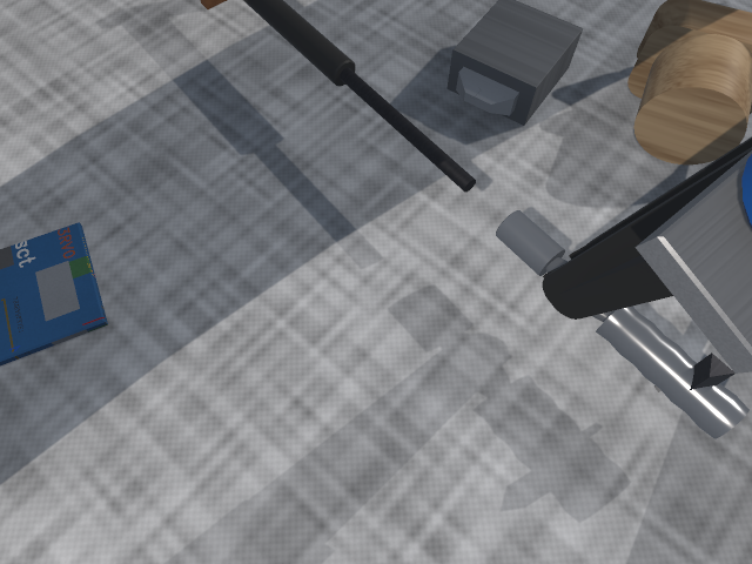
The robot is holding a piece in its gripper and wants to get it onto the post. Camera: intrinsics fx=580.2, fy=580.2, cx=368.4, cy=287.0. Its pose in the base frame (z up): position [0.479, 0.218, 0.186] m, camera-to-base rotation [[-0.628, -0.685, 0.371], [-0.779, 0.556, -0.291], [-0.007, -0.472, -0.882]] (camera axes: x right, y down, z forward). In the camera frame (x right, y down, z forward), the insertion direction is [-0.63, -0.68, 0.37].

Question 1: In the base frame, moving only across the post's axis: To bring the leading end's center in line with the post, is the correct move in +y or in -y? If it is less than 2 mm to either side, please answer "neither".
neither
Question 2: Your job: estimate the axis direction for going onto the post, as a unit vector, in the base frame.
[1.00, 0.00, 0.00]
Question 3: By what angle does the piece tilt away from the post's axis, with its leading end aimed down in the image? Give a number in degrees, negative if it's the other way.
0
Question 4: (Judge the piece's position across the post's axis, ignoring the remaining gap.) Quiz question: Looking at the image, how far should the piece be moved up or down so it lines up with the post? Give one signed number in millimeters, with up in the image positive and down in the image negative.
+0.9 mm
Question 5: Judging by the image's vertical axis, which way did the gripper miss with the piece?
Down
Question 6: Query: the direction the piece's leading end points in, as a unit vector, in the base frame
[1.00, 0.00, 0.00]
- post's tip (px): [470, 185]
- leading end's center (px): [507, 223]
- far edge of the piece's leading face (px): [511, 226]
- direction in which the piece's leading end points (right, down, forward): [-0.63, -0.68, 0.37]
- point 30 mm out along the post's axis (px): [534, 243]
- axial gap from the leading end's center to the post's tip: 18.5 mm
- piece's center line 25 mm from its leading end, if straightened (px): [564, 273]
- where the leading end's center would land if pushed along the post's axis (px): [469, 188]
